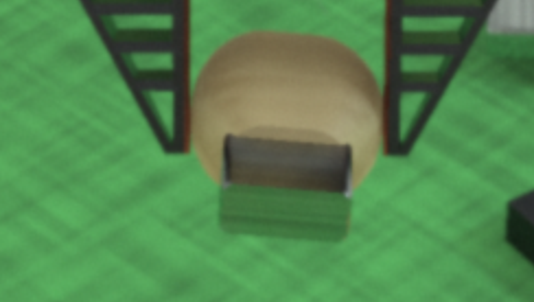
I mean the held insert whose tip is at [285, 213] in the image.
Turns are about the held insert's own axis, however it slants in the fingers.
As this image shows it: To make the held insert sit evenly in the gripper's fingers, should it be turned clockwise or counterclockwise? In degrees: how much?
5 deg counterclockwise

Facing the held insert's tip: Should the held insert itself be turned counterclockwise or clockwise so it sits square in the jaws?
Counterclockwise

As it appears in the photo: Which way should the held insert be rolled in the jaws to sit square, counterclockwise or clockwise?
Counterclockwise

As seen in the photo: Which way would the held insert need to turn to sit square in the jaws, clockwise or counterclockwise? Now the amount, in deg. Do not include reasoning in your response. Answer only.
5 deg counterclockwise
